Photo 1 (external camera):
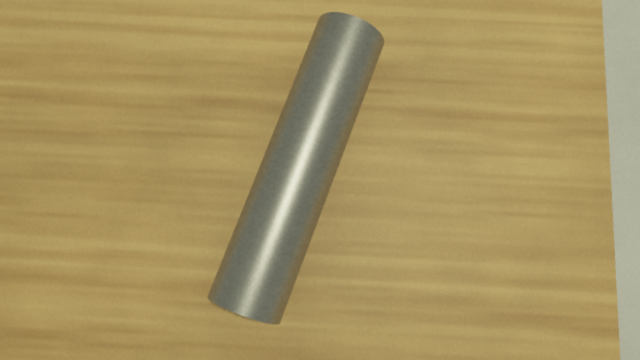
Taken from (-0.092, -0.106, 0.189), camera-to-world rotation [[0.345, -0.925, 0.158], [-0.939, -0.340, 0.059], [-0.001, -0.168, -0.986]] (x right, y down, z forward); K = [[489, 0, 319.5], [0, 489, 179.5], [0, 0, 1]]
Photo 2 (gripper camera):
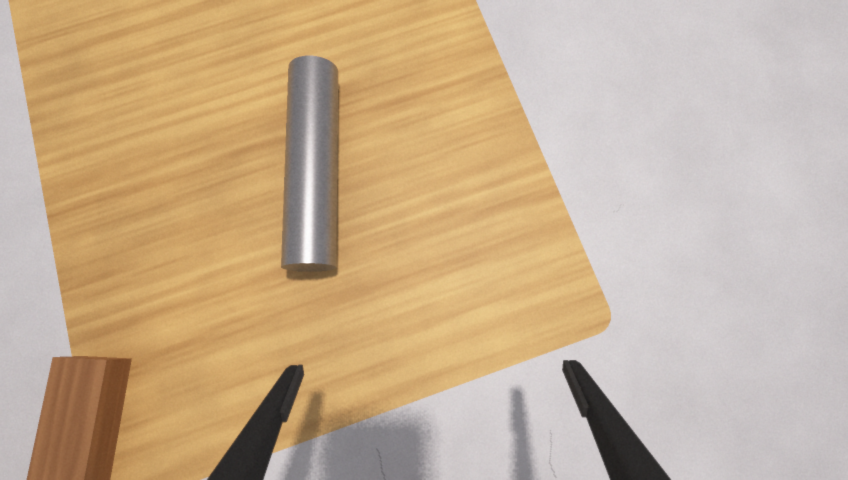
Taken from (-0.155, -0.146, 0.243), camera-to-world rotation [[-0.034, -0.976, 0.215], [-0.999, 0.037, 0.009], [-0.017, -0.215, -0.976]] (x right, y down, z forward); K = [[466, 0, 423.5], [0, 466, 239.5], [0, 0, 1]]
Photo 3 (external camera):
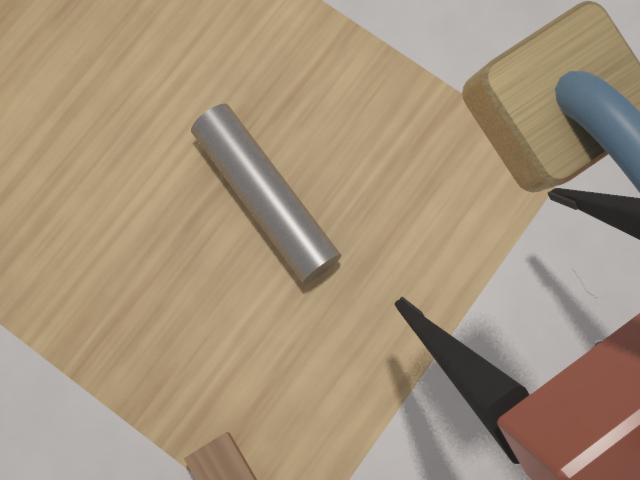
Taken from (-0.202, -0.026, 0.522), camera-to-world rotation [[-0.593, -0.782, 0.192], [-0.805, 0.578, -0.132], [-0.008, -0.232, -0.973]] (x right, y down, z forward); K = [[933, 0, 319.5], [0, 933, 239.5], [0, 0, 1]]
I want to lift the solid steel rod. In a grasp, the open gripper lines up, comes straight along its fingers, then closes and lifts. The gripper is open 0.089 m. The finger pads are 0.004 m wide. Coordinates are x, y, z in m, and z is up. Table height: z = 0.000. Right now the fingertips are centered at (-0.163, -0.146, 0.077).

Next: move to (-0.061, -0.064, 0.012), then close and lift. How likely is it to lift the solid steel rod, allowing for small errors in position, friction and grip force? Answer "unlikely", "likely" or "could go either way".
likely

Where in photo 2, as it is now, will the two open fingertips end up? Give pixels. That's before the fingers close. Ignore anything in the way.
(185, 167) and (352, 163)

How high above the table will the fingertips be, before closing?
0.012 m

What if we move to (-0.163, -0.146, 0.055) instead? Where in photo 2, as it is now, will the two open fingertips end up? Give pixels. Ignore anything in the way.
(318, 366) and (547, 362)

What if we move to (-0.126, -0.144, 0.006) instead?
(337, 287) and (511, 283)

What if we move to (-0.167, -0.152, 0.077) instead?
(319, 378) and (579, 374)

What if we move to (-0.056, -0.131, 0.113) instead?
(234, 30) and (514, 22)
